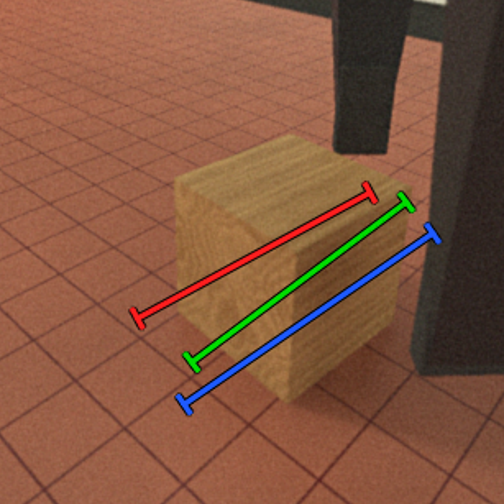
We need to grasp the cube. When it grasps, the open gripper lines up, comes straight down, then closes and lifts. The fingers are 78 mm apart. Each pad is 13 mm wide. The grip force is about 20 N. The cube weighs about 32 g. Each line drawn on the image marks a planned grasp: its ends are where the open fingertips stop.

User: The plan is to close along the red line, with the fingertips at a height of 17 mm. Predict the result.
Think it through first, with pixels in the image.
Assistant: Open fingertips: [137, 318] and [370, 192]
Way in: clear.
The fingers overlap it by 21 mm from their tips.
Width at the pads: 37 mm
Once gripped, the pads press on it head-on.
Weight: about 32 g
Center of mass: [289, 252], 7 mm horizontally from the middle of where it's gripped
The pads can hold that.
Answer: It's held firmly, and lifts cleanly.
